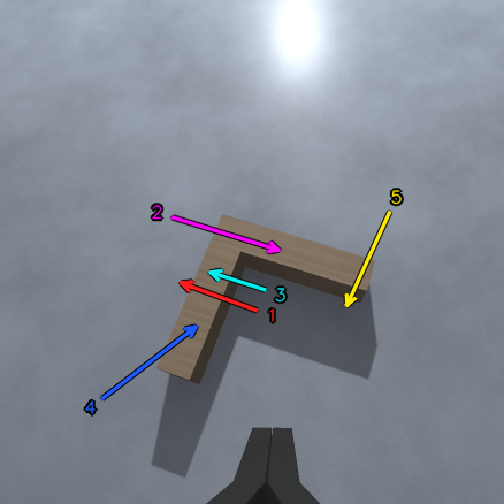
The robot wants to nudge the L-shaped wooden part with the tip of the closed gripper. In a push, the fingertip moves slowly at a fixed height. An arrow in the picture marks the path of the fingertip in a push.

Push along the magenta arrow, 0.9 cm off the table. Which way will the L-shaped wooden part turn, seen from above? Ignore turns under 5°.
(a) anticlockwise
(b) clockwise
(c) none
b
